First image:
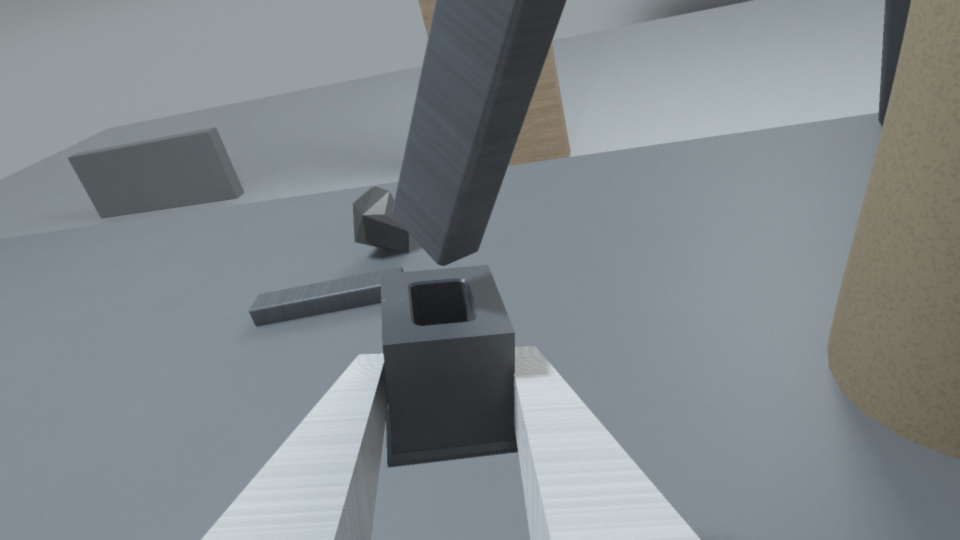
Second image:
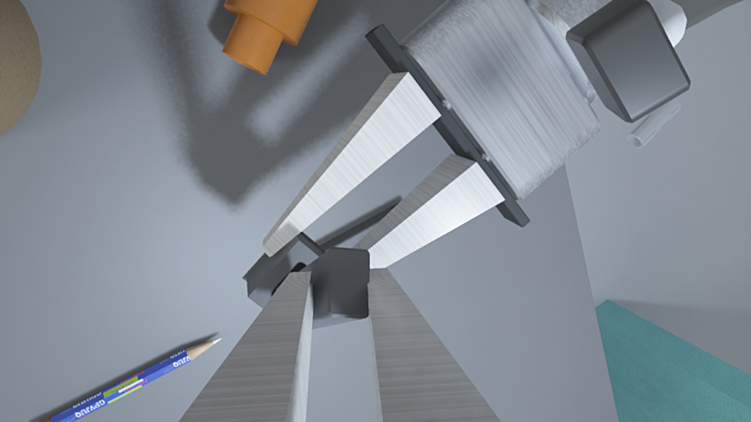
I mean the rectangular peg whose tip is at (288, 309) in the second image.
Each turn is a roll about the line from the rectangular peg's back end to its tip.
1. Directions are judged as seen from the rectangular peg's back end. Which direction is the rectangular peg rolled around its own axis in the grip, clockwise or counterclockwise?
clockwise

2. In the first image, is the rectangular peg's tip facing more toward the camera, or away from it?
away

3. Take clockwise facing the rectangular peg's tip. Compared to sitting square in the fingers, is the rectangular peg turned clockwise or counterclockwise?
counterclockwise

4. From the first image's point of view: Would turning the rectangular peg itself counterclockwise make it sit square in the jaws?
yes

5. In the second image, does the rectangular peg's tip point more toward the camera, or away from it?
away
